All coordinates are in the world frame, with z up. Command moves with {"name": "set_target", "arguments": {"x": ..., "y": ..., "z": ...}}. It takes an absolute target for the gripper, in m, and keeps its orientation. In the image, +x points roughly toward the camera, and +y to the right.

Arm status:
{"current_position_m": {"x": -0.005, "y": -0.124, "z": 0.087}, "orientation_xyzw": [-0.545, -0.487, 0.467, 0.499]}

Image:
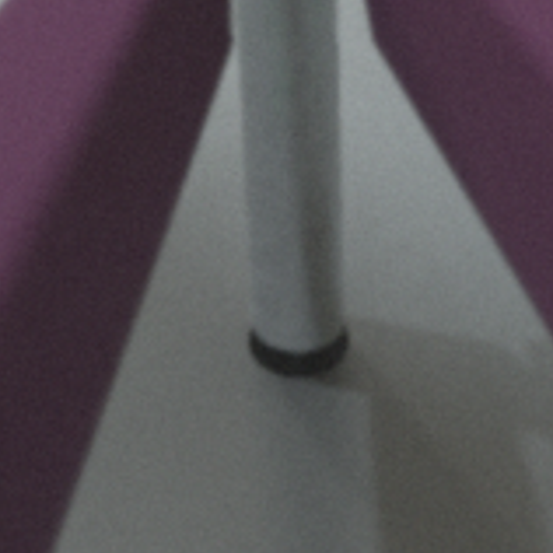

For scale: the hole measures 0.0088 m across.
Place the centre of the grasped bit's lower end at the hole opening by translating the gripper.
{"name": "set_target", "arguments": {"x": -0.005, "y": -0.124, "z": 0.085}}

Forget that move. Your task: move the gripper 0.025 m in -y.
{"name": "set_target", "arguments": {"x": -0.005, "y": -0.149, "z": 0.087}}
